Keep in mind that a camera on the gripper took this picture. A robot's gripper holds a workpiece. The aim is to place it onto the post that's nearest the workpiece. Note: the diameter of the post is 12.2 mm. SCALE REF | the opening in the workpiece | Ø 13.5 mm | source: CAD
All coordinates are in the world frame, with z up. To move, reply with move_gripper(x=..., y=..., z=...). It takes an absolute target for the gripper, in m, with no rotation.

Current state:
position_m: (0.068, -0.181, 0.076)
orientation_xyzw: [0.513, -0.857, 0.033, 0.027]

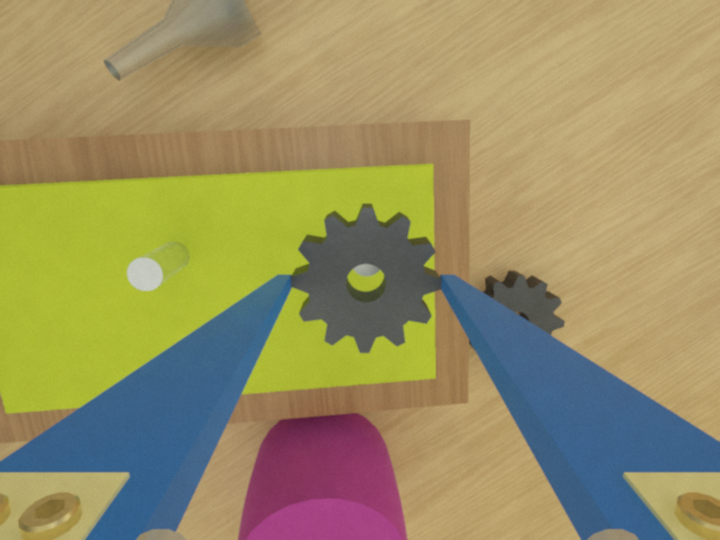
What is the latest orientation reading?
[0.513, -0.857, 0.033, 0.027]
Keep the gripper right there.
move_gripper(x=0.068, y=-0.181, z=0.076)
